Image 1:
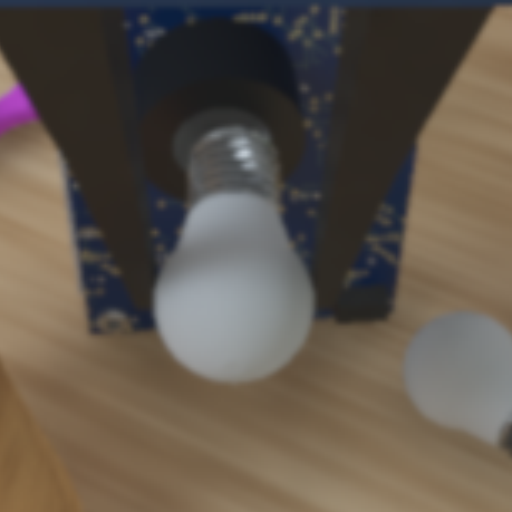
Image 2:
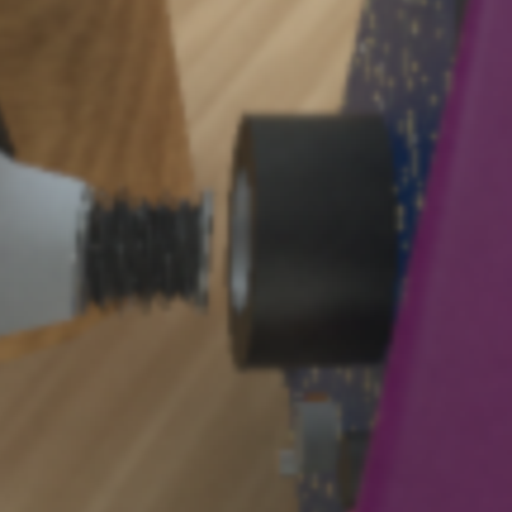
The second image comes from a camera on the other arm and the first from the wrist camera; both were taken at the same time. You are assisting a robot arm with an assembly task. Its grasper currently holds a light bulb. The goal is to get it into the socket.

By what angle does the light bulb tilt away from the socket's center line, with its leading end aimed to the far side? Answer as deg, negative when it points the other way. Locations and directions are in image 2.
-6

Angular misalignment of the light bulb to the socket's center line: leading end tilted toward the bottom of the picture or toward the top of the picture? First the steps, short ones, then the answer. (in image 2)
Leading end at (210, 251)
20 mm back along its center line: (22, 249)
If it were straight, that would be at (20, 256)
The difference has a component of 7.4 px toward the top of the picture
At about 9.89 px/mm, that's 7.4 / 9.89 = 0.7 mm
Its rear end leans asin(0.7 / 20) = 2° that way, so its leading end points toward the bottom of the picture
Answer: Down

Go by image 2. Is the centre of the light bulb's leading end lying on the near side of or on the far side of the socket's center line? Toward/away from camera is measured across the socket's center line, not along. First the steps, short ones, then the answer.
Image 2: leading end at (210, 251), socket at (240, 239)
Image 1: leading end at (234, 157), socket at (221, 145)
Let g be the gap along the axis, d the offset away from image 2's camera, and s the offset downward in image 2
s ≈ 1.1 mm
In image 2 it looks 3.2 mm out along the axis: 0.99 g + 0.12 d = 3.2
In image 1 it looks 1.8 mm across the axis (right is positive): -0.64 d + 0.77 s = 1.8
Solving: g = 3.4 mm, d = -1.5 mm
Answer: Near side
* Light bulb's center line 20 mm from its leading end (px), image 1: (234, 256)
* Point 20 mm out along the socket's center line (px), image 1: (232, 236)
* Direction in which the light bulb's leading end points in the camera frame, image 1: [0.00, -0.79, 0.61]
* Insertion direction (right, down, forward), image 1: [-0.09, -0.75, 0.66]
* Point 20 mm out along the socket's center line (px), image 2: (53, 244)
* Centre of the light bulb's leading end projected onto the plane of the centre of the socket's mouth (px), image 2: (241, 250)
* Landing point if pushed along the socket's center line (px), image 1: (232, 142)

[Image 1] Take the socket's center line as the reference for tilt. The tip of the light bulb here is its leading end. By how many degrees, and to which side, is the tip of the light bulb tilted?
5° to the right
